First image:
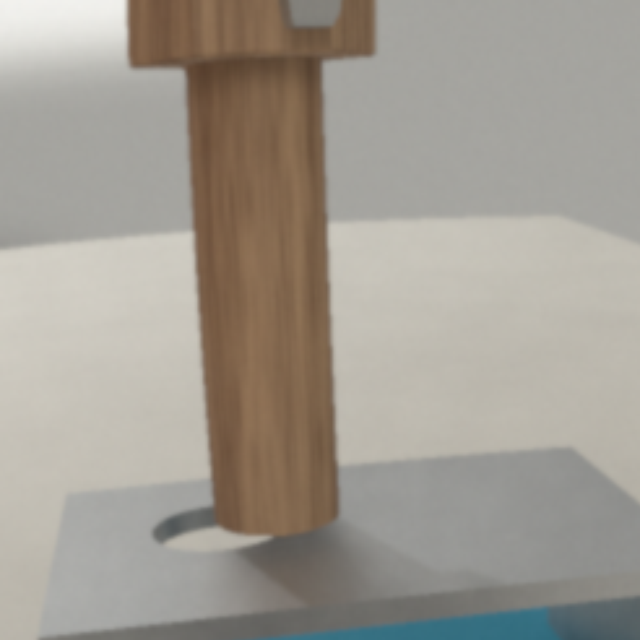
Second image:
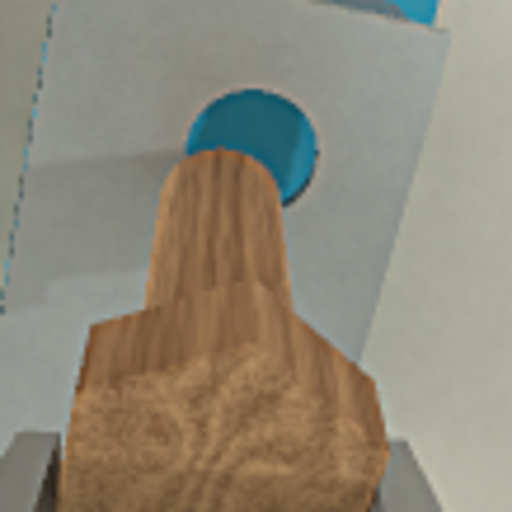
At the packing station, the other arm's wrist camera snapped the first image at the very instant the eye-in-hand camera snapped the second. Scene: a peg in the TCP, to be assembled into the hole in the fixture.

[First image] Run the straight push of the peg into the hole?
No. Shift the peg 0.0085 m left and 0.0025 m away from the camera. Then guide it straight in.
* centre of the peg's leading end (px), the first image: x=277, y=514
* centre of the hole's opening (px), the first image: x=218, y=526
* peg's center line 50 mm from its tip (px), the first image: x=257, y=158
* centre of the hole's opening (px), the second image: x=251, y=154
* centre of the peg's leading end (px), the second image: x=219, y=206
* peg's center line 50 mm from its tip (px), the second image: x=217, y=362
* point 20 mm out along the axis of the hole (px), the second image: x=254, y=199
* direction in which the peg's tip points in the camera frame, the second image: [0.01, -0.36, 0.93]
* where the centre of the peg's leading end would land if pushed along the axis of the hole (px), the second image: x=219, y=202
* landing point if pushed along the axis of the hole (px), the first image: x=278, y=527
